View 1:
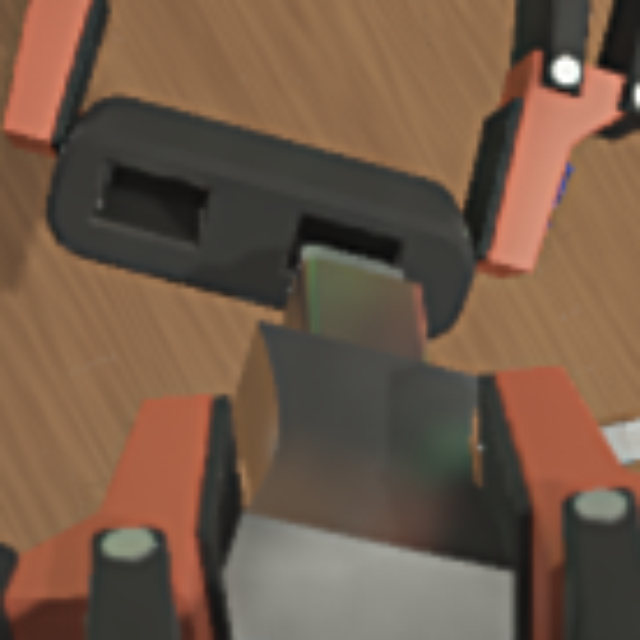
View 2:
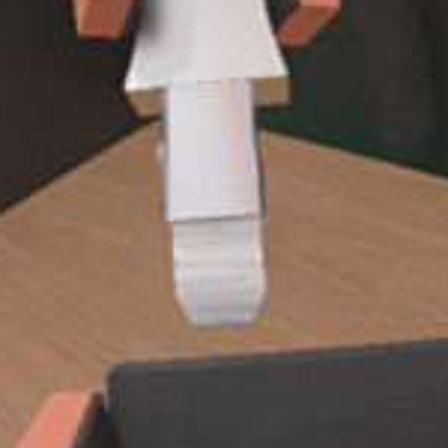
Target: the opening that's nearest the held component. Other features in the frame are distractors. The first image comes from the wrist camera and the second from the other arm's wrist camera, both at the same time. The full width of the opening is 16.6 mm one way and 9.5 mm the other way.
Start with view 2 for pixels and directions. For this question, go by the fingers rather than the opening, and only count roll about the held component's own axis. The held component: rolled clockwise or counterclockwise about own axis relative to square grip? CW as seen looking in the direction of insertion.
clockwise
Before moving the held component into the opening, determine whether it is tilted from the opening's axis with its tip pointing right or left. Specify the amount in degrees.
0 degrees
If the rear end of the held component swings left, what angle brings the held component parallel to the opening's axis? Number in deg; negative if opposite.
0
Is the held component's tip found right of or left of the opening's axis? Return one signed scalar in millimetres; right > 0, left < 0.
0.0
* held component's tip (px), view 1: [344, 270]
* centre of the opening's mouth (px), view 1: [343, 256]
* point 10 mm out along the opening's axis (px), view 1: [345, 281]
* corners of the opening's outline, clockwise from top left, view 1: [301, 216], [402, 243], [384, 296], [284, 270]
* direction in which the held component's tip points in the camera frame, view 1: [-0.02, -0.35, 0.94]
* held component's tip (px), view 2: [224, 325]
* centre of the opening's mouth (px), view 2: [227, 356]
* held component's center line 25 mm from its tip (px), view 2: [215, 187]
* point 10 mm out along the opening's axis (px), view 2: [223, 299]
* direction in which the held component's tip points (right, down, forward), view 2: [0.07, 0.99, -0.13]
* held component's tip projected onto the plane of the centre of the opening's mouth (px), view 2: [226, 356]
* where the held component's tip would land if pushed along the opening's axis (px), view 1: [343, 257]
